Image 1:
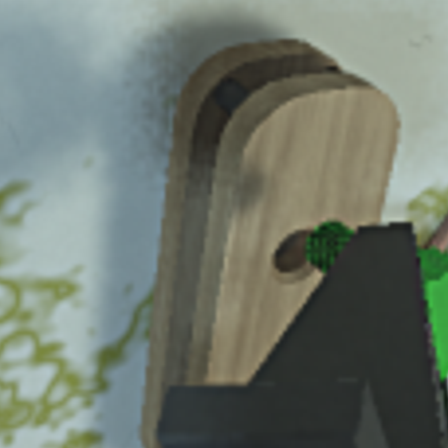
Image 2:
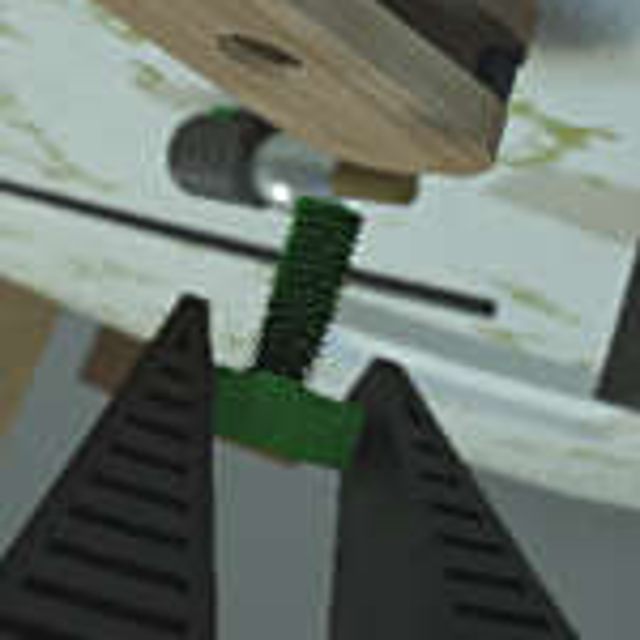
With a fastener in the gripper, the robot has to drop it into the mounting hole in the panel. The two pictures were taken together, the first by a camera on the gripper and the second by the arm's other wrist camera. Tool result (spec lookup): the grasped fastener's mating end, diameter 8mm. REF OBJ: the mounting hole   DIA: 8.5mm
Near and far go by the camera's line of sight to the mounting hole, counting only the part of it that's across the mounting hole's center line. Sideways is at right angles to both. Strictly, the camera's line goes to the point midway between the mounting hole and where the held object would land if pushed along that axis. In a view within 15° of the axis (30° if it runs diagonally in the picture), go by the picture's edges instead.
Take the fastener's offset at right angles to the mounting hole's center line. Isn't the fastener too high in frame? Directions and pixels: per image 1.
Yes
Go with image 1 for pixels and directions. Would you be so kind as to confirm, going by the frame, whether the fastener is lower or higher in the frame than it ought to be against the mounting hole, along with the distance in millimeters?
Higher, 4.4 mm
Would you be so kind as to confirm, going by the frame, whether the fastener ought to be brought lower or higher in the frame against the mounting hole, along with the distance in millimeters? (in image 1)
Lower, 4.4 mm
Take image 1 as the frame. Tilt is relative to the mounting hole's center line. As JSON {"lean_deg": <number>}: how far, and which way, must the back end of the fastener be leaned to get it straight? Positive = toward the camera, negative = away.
{"lean_deg": -4}
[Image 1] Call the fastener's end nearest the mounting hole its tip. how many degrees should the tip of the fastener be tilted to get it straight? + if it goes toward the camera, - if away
+4°
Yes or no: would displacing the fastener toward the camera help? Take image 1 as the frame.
No
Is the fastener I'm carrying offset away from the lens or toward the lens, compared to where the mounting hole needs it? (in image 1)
It's offset toward the lens.
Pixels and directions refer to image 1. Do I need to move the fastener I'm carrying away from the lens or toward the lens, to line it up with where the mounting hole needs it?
I need to move it away from the lens.
